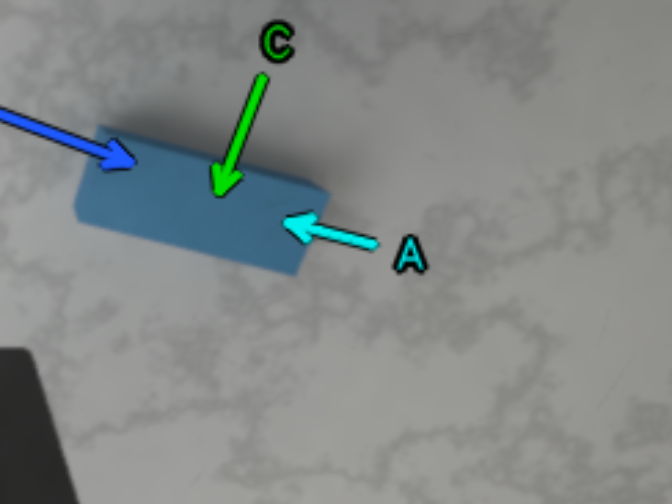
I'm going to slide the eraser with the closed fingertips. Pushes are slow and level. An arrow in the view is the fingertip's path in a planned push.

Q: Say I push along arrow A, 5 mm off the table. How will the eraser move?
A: It slides along with almost no turn.
